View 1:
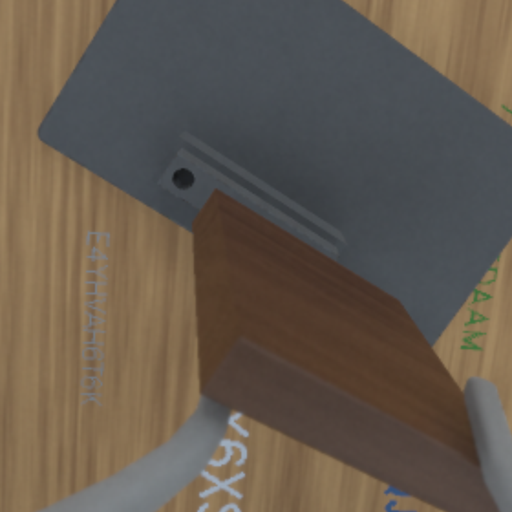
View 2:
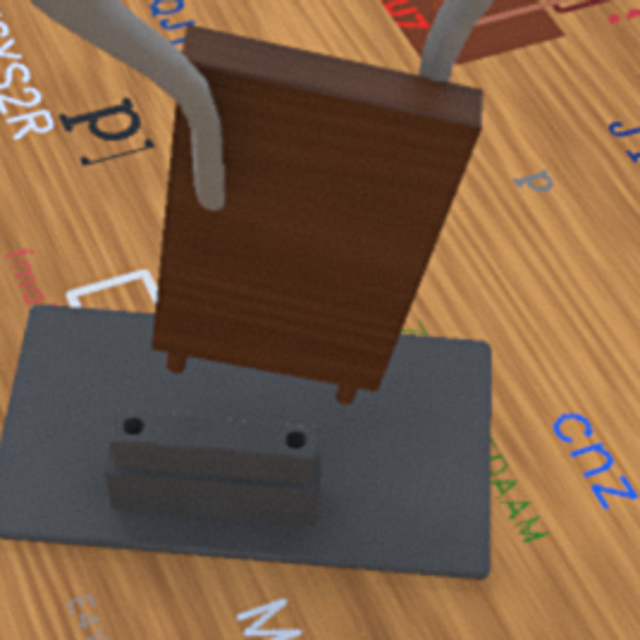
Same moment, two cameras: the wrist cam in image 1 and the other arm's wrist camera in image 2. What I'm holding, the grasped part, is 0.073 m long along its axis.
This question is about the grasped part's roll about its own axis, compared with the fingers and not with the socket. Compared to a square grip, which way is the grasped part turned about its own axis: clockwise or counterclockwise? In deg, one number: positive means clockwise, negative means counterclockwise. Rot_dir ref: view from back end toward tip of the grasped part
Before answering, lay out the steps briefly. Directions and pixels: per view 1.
Across its tip, its midline runs from (289, 256) to (300, 241)
Square in the fingers, that would run from (293, 257) to (296, 240)
So it's rolled about 24° clockwise
So: 24
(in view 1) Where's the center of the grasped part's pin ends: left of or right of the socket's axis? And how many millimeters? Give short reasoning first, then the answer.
Tip at (294, 248), socket at (250, 221)
Gap along the axis ≈ 14.1 mm
Pushed straight in, it lands at (292, 233)
Its miss has a component of 41.2 px right
Scale that way ≈ 4.26 px/mm
Offset = 41.2 / 4.26 = 9.7 mm
So: Right, 9.7 mm
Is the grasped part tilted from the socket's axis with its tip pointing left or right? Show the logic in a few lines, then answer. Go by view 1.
Tip at (294, 248)
50 mm back along its center line: (342, 359)
If it were straight, that would be at (309, 332)
The difference has a component of 33.2 px right
At about 6.55 px/mm, that's 33.2 / 6.55 = 5.1 mm
Its back end leans asin(5.1 / 50) = 6° that way, so its tip points left
So: Left
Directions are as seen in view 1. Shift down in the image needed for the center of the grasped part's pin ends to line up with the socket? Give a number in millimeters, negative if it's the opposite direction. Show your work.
Tip at (294, 248), socket at (250, 221)
Gap along the axis ≈ 14.1 mm
Pushed straight in, it lands at (292, 233)
Its miss has a component of 13.4 px down in the image
Scale that way ≈ 4.12 px/mm
Offset = 13.4 / 4.12 = 3.3 mm
So: -3.3
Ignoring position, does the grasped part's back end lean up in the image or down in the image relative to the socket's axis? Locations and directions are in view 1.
Down
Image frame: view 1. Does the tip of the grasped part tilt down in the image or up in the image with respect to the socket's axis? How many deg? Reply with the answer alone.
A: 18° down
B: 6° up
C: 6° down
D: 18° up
B
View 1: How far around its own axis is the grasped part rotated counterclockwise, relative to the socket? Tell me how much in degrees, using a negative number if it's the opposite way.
-1
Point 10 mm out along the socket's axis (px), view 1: (250, 231)
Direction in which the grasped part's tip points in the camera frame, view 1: [-0.22, -0.33, 0.92]
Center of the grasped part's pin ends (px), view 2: (260, 383)
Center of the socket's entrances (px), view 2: (214, 432)
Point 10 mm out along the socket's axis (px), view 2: (213, 403)
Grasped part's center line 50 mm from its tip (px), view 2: (306, 194)
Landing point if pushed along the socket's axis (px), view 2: (259, 426)
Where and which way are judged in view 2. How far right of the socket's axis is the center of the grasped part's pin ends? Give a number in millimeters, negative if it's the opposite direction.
10.0
